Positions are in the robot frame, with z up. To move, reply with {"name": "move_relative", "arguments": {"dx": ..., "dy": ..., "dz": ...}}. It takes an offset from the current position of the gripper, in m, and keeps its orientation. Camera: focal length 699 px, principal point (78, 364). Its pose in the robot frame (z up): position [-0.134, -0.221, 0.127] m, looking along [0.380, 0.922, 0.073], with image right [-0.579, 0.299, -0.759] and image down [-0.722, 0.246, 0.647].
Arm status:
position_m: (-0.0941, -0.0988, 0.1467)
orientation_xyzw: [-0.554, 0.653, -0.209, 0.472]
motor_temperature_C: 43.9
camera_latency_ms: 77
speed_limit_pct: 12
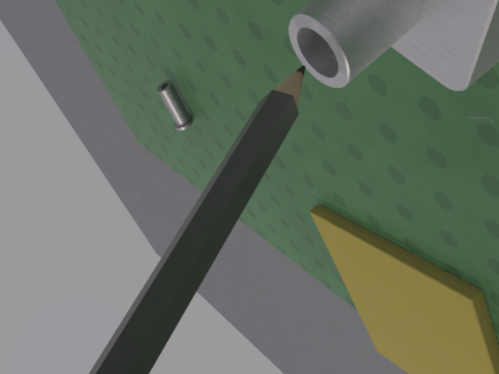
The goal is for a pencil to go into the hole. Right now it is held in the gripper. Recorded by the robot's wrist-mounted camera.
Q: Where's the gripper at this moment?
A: (-0.0941, -0.0988, 0.1467)
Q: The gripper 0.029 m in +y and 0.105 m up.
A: {"name": "move_relative", "arguments": {"dx": 0.0000, "dy": 0.0290, "dz": 0.1050}}
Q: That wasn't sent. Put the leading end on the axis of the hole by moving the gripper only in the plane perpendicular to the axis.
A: {"name": "move_relative", "arguments": {"dx": -0.0022, "dy": -0.0049, "dz": 0.0000}}
